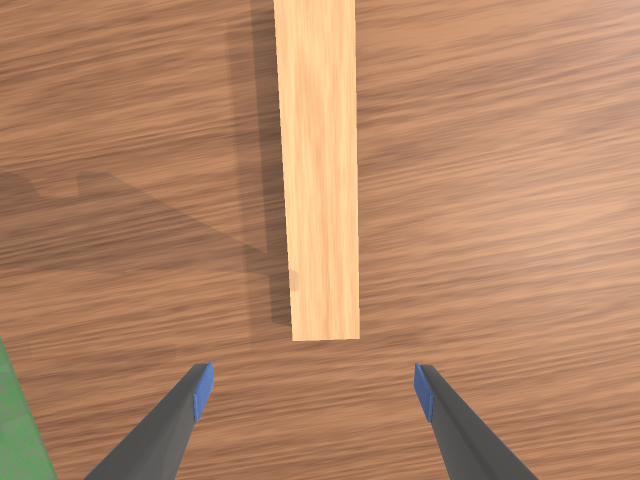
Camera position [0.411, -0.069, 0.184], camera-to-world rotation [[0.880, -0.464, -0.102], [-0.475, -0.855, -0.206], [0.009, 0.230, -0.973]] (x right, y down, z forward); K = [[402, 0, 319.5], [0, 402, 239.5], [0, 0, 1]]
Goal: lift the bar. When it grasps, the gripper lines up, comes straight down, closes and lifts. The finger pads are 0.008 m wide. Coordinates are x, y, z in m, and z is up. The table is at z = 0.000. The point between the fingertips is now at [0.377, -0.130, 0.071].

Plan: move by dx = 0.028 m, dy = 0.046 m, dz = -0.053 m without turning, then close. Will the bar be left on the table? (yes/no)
yes

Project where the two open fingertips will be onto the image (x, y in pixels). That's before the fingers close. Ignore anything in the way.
[245, 184] and [397, 185]

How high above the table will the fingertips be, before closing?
0.018 m

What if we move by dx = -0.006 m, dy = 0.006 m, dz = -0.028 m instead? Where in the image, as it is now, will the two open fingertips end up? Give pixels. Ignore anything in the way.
[209, 325] and [376, 327]

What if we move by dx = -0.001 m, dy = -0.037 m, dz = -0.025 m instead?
[276, 415] and [436, 415]

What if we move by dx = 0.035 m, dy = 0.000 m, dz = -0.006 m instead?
[312, 315] and [509, 316]

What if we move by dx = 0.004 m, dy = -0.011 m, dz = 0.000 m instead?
[242, 395] and [440, 396]

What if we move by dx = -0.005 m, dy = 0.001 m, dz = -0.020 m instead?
[214, 347] and [388, 348]

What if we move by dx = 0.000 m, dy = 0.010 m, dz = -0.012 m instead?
[206, 328] and [392, 330]

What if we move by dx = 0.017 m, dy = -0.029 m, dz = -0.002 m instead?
[305, 417] and [496, 418]
